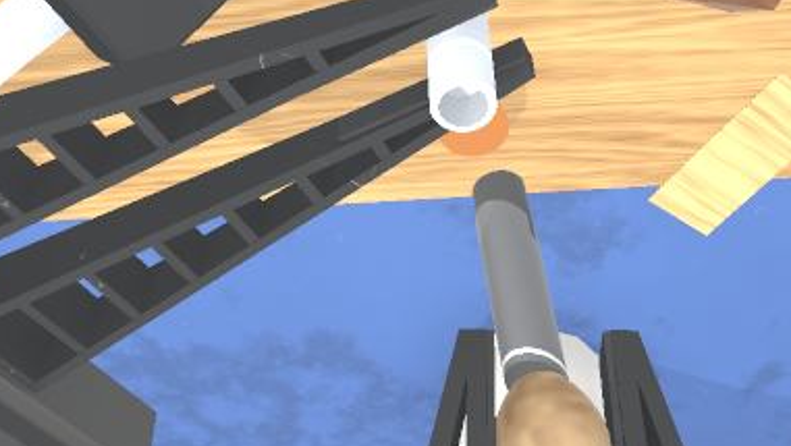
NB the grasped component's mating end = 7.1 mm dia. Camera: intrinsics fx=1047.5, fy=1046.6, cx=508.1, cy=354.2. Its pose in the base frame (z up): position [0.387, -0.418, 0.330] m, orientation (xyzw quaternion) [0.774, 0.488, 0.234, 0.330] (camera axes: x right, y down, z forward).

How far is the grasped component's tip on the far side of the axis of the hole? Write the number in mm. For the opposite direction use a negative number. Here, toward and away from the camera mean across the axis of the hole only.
0.3

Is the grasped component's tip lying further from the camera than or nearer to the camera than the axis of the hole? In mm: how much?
further, 0.3 mm

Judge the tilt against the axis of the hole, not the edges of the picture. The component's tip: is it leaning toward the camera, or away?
toward

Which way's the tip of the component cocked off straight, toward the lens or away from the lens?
Toward

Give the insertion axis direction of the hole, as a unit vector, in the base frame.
[-0.07, -0.01, -1.00]

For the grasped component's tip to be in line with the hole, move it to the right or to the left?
left

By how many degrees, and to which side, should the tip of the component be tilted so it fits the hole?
4° to the right

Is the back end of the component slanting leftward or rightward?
It slants rightward.

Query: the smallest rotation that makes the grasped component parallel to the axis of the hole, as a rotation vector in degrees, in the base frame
[2, -7, 0]

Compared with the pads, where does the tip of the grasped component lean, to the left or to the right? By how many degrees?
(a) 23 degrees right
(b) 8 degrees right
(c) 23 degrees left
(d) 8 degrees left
d

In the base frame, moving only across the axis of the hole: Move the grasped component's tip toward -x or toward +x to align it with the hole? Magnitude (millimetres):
-x, 1.7 mm

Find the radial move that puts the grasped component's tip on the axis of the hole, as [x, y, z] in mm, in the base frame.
[-1.7, -3.4, 0.1]

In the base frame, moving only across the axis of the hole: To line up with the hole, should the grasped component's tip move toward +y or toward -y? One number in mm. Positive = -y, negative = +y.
3.4

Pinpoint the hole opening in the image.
(463, 106)

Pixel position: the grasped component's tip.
(498, 187)

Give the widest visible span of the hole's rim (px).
51 px

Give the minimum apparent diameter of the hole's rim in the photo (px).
41 px

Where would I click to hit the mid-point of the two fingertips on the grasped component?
(547, 345)

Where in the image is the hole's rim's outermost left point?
(438, 109)

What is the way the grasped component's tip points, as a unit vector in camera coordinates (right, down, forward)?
[-0.16, -0.83, 0.54]

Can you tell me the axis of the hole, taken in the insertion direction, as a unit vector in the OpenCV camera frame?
[-0.08, -0.78, 0.62]

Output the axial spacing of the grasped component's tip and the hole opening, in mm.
17.3 mm

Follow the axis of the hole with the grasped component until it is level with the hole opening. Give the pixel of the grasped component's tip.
(489, 106)
